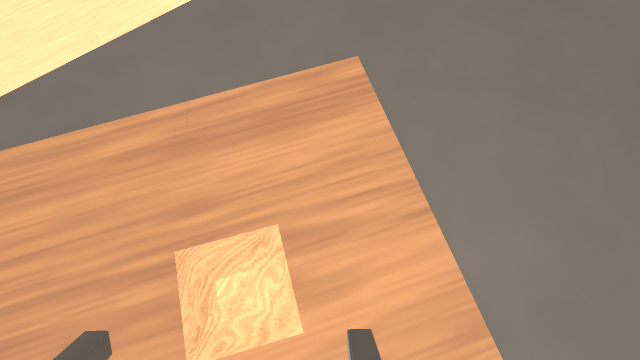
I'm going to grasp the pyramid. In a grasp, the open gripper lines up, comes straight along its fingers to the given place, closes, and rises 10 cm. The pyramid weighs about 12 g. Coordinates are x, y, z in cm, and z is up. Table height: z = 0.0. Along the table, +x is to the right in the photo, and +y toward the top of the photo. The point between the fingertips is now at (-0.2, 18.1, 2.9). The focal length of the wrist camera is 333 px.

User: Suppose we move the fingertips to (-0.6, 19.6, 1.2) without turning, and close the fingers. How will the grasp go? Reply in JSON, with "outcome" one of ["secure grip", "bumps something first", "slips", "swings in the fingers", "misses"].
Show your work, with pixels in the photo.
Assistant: Open fingertips: (131, 300) and (332, 298)
Their height above the table: 1.2 cm
Way in: clear.
The fingers overlap it by 0.6 cm from their tips.
They meet a corner or a slope.
That's too steep for friction to hold.
Answer: {"outcome": "slips"}

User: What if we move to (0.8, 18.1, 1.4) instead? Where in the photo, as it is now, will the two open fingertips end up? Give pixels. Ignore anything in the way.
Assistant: (155, 339) and (367, 338)
